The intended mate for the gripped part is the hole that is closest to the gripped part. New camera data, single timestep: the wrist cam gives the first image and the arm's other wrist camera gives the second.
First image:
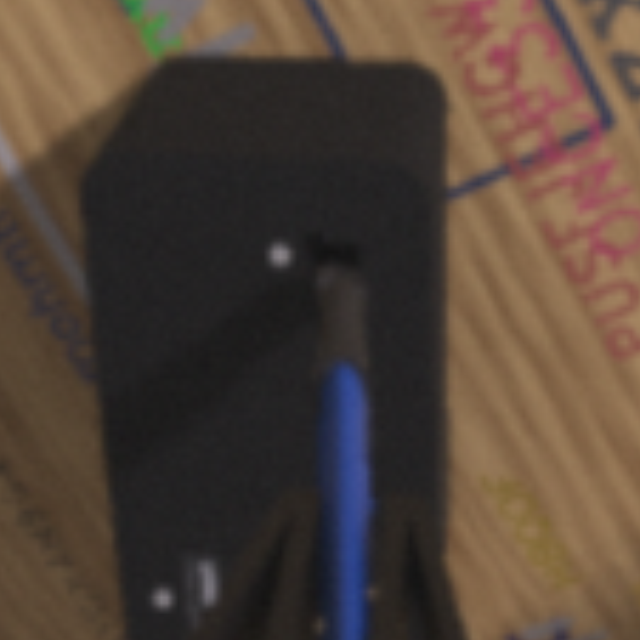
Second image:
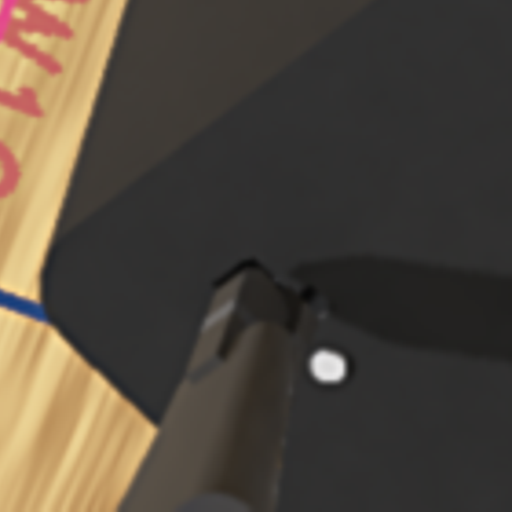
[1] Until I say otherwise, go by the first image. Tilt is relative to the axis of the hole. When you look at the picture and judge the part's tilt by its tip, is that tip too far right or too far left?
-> The tip is too far left.
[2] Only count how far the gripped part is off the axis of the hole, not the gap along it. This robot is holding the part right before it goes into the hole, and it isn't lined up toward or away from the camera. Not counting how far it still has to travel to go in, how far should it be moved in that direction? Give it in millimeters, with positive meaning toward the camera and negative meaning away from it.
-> +1.2 mm
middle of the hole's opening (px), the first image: (331,256)
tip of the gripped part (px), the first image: (341,275)
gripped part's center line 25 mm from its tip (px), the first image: (342,389)
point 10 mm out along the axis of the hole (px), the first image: (321,296)
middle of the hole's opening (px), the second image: (265,301)
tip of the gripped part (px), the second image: (267,289)
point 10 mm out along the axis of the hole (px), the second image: (245,403)
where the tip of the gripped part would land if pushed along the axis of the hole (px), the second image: (270,275)
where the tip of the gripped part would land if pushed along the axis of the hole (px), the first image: (342,269)
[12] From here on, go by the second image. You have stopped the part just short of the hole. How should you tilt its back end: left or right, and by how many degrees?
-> Right, 4°
